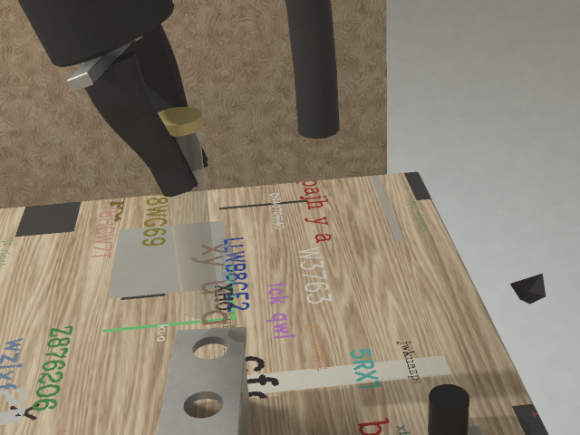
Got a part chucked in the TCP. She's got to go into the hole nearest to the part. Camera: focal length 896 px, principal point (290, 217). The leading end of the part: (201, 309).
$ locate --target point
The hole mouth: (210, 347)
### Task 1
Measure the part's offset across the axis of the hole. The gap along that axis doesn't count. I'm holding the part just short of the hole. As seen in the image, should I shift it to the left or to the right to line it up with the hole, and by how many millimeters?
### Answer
To the right, 2.4 mm
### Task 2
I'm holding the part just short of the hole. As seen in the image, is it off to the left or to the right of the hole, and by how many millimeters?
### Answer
To the left, 2.4 mm
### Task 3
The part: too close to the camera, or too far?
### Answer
Too far
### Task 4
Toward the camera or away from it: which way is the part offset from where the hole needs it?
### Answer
Away
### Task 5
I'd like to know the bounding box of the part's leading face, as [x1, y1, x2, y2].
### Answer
[185, 300, 217, 318]
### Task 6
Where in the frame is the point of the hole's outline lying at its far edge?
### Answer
(209, 336)
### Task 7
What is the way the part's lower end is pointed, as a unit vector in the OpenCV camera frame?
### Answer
[0.06, 0.87, 0.48]
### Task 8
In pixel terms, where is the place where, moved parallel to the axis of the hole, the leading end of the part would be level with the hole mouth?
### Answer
(204, 334)
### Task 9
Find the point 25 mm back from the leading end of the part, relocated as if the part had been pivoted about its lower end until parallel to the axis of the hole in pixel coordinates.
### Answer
(197, 272)
